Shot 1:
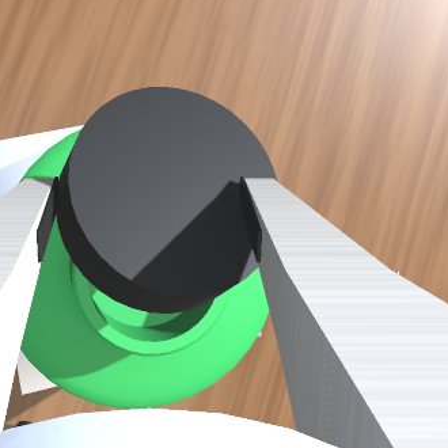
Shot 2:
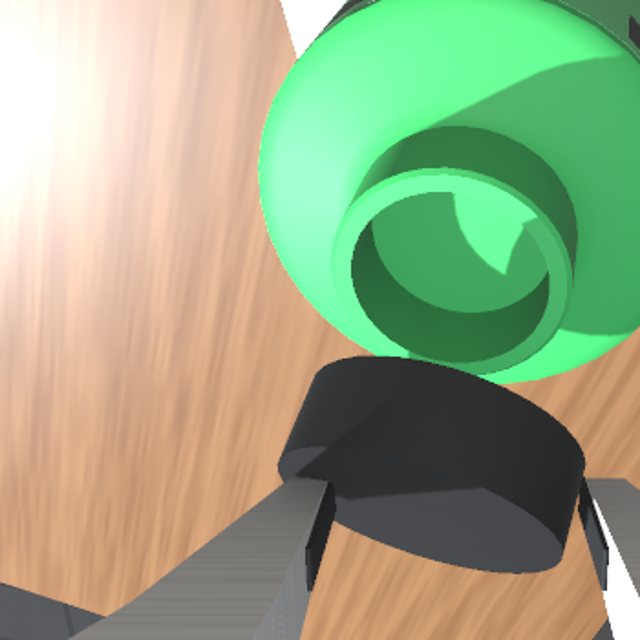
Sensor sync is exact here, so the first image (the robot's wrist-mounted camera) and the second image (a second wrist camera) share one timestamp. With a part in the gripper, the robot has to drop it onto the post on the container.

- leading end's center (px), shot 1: [156, 208]
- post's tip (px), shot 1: [154, 272]
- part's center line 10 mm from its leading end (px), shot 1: [170, 192]
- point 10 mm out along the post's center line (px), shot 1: [161, 279]
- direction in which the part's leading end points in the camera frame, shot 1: [-0.29, 0.48, 0.83]
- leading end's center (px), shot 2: [446, 430]
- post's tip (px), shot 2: [449, 282]
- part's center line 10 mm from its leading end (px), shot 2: [428, 485]
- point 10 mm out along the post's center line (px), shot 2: [439, 316]
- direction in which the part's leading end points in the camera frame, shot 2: [0.29, -0.85, 0.44]
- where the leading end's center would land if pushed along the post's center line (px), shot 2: [462, 364]
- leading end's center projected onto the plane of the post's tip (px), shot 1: [145, 204]
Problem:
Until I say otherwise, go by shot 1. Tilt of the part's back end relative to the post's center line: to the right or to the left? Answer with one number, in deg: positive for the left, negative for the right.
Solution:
-8.7
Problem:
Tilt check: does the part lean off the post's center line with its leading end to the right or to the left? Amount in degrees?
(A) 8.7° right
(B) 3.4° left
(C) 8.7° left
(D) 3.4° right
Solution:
C
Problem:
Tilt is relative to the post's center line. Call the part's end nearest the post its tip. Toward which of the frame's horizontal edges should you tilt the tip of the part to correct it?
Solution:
Toward the top edge
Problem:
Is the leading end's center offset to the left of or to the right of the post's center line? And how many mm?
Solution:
2.4 mm left
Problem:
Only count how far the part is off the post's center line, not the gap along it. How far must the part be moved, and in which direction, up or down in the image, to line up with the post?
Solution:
17.1 mm down
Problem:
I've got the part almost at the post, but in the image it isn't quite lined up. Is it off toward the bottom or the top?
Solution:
top
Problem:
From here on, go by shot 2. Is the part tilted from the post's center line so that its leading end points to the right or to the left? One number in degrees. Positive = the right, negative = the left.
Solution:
3.7
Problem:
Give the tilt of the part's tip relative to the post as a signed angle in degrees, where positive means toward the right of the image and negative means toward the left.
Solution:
+3.7°
